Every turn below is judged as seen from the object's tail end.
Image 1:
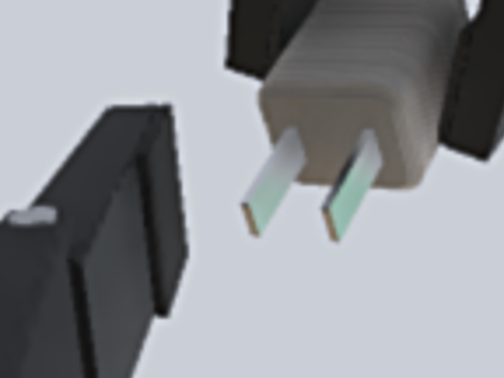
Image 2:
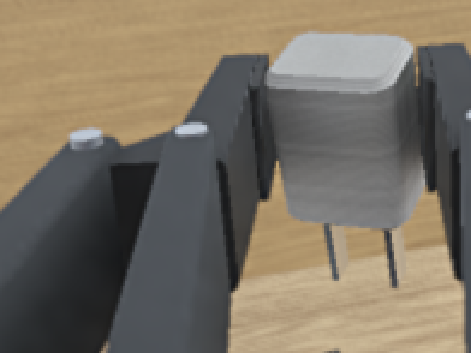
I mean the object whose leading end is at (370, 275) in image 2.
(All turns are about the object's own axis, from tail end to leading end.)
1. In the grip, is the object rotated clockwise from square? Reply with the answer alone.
yes

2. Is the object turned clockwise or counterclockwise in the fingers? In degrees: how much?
clockwise, 19.0°
